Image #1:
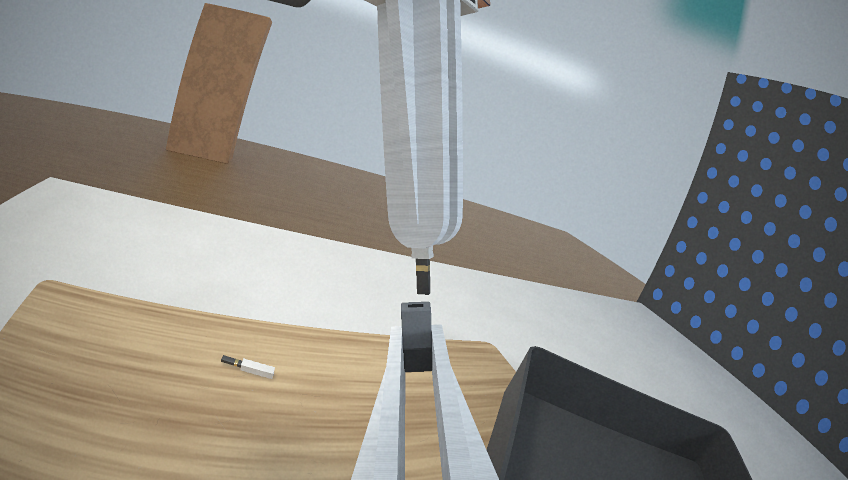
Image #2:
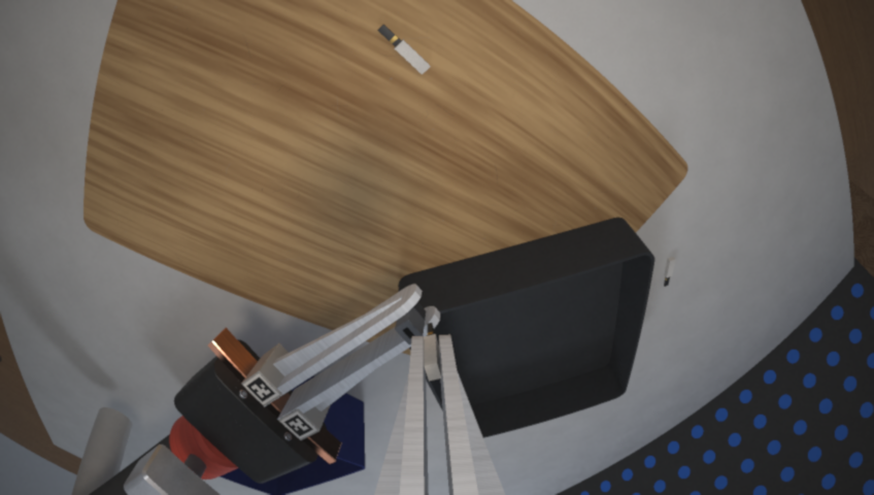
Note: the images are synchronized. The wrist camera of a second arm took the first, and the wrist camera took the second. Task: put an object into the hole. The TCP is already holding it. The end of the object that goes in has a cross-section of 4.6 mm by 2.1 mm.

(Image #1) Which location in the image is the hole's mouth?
(415, 305)

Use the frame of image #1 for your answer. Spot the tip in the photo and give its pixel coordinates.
(423, 293)

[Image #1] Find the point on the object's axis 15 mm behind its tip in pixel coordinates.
(422, 252)

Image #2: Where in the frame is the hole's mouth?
(408, 333)

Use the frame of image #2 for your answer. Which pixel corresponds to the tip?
(430, 327)

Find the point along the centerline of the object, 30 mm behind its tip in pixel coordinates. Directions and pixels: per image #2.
(432, 366)

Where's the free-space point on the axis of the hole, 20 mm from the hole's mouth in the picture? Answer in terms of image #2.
(403, 360)

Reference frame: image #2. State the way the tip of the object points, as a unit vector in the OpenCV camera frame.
[-0.04, -0.26, 0.96]

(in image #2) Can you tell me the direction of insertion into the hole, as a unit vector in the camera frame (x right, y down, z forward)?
[0.03, -0.31, 0.95]

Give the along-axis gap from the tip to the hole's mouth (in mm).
0.7 mm

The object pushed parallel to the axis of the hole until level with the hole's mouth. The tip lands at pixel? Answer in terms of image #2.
(431, 326)

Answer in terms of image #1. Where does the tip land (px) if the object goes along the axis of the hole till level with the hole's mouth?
(423, 295)

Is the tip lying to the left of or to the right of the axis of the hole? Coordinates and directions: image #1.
right

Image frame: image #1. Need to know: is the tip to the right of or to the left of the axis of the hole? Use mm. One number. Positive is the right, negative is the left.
2.9

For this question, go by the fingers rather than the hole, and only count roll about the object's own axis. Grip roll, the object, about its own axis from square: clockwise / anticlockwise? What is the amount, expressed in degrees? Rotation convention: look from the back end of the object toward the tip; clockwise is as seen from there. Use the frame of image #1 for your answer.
anticlockwise, 12.7 degrees

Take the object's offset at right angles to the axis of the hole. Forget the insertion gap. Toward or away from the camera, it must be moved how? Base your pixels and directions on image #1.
Toward the camera

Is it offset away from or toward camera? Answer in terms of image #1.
Away

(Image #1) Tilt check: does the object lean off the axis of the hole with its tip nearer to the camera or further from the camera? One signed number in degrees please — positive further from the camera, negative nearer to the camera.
-4.6

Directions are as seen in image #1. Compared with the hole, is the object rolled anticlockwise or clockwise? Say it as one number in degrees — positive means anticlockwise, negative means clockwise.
-22.6
